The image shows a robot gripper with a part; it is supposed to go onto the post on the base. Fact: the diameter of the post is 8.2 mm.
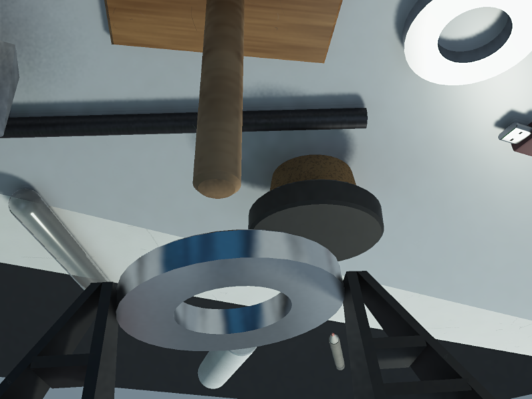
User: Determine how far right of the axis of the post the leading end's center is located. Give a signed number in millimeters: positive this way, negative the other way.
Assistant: 3
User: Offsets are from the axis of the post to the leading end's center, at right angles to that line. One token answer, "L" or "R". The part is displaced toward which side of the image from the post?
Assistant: R
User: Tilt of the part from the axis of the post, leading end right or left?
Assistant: Left
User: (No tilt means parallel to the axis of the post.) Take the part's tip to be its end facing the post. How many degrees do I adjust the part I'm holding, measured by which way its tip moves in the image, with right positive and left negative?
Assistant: 5.8°
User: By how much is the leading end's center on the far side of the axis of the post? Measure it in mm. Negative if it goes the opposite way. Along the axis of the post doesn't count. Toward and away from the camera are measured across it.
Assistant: 3
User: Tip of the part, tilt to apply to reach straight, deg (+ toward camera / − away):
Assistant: 3.5°
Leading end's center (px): (231, 286)
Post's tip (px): (216, 189)
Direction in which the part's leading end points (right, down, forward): [-0.12, -0.82, 0.56]
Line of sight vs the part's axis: 64.7 degrees
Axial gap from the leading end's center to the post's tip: 16 mm
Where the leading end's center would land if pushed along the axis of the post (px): (233, 197)
